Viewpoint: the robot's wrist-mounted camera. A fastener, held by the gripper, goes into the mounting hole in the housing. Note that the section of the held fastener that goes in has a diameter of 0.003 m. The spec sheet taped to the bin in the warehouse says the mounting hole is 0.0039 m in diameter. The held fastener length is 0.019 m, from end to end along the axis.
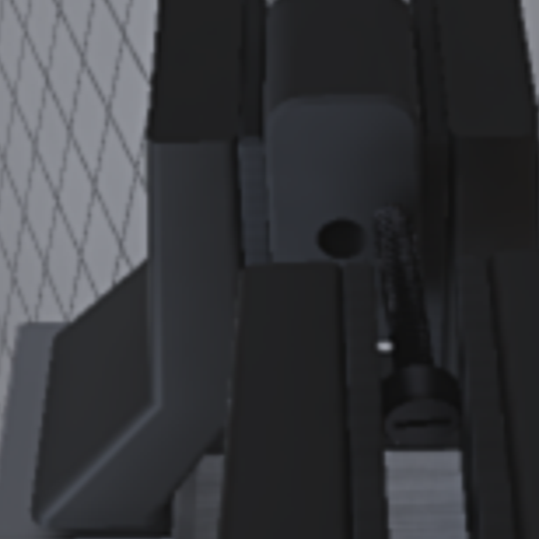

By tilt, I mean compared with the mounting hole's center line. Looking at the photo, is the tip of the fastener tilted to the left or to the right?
To the left.
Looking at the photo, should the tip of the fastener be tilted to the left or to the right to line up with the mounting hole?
To the right.
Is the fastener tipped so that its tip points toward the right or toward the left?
Its tip points toward the left.
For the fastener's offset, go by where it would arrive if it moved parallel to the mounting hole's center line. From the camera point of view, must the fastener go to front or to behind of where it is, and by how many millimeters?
To behind, 2 mm
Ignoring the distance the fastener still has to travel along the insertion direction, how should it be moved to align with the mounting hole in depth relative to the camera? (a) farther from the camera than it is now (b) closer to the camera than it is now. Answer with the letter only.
a
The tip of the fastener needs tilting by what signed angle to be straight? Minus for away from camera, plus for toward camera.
-9°
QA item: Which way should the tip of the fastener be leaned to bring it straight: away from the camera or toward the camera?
The tip should be leaned 9° away from the camera.
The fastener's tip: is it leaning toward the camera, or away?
toward
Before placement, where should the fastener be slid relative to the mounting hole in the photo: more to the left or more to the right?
It should be slid more to the left.
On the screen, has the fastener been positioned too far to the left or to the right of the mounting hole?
It has been positioned too far to the right.
